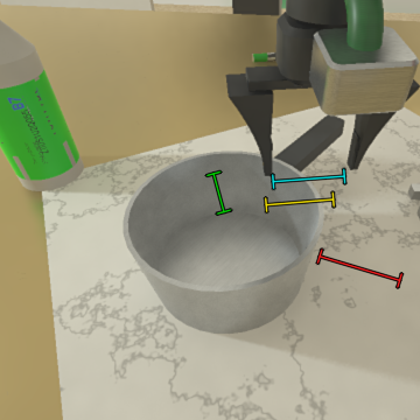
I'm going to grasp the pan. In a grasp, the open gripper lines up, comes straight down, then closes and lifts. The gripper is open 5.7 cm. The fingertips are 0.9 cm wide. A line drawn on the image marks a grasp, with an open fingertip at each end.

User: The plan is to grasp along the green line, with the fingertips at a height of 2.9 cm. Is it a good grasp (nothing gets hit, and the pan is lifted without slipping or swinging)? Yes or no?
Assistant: Yes
